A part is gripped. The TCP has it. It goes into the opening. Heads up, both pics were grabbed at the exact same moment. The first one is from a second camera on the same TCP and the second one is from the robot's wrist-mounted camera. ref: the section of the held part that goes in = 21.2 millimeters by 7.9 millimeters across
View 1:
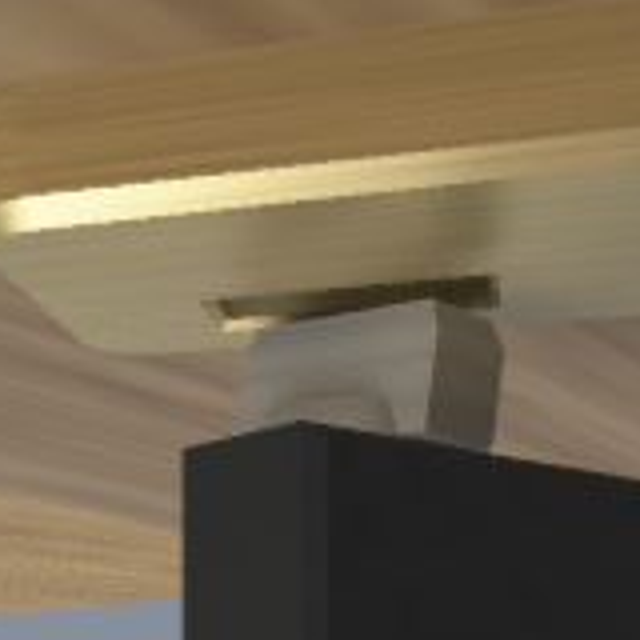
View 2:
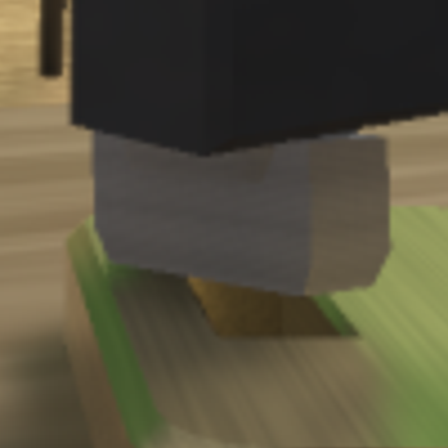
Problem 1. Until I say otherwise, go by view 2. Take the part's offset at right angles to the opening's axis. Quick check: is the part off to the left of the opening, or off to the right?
It's off to the left.
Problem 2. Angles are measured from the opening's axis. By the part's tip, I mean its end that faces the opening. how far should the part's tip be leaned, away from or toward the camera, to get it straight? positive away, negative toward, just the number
+7°
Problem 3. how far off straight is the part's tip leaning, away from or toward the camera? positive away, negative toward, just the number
-7°
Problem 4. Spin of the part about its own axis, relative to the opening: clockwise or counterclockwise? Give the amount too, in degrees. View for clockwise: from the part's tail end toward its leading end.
counterclockwise, 36 degrees
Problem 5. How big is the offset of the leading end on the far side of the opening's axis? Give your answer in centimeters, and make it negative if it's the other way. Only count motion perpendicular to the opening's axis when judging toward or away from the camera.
-0.17
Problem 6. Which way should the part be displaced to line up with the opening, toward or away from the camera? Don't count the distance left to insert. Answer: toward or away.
away
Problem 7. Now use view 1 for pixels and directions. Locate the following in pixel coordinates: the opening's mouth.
(350, 304)
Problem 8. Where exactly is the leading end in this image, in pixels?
(370, 324)
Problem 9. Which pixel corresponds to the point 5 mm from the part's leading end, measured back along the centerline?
(363, 386)
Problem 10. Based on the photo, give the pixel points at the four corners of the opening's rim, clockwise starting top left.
(208, 302), (487, 277), (491, 306), (228, 328)
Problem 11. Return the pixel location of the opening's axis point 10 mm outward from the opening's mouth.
(350, 428)
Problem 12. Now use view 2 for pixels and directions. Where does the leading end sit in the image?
(235, 274)
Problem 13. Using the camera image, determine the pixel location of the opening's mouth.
(255, 286)
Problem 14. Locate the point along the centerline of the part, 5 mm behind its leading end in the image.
(234, 202)
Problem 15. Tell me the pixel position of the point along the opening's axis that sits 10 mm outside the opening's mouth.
(255, 147)
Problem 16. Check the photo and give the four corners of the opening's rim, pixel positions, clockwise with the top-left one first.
(176, 247), (281, 247), (348, 333), (224, 333)
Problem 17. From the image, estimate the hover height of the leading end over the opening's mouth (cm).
0.13 cm
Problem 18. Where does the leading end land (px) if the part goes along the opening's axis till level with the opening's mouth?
(235, 292)
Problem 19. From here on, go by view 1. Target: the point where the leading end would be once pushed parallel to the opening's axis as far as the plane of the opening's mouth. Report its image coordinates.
(370, 308)
